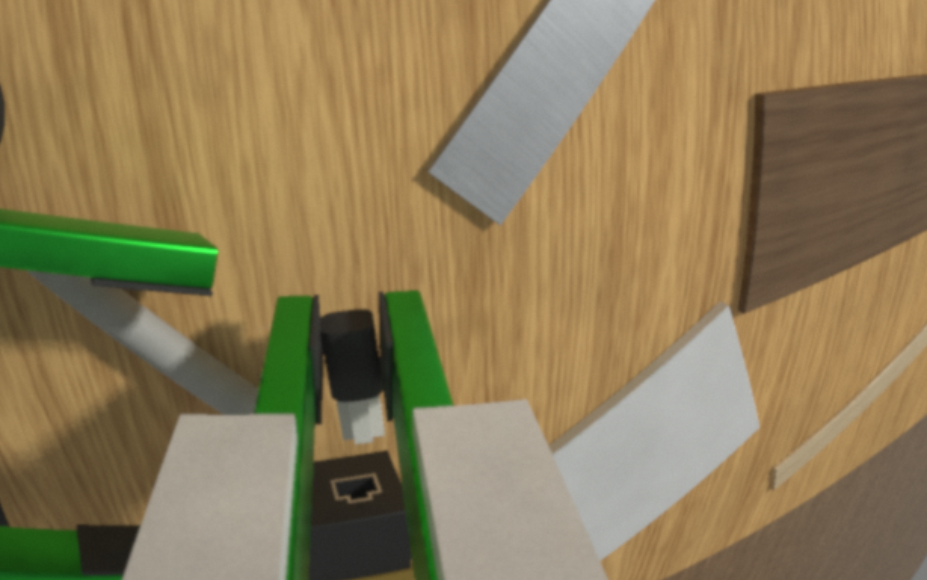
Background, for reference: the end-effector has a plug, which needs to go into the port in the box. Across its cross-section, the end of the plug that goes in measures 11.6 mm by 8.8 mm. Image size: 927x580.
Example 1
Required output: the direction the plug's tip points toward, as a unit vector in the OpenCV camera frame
[0.13, 0.94, 0.32]

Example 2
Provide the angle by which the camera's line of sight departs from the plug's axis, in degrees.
51

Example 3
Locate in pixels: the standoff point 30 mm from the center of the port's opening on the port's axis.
(352, 408)

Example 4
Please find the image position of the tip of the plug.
(363, 431)

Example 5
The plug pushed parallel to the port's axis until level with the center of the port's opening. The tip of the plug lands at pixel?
(365, 484)

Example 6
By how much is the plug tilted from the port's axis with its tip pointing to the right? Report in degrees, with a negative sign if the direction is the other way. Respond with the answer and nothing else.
5

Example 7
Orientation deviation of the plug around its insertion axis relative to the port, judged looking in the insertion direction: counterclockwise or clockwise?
clockwise

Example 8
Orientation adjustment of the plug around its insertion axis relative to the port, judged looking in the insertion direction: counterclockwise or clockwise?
counterclockwise

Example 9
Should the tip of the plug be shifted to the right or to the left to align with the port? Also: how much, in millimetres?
2.8 mm left

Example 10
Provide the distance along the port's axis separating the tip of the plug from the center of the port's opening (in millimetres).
21.1

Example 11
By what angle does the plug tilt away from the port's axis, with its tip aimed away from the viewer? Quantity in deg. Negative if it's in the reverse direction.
1
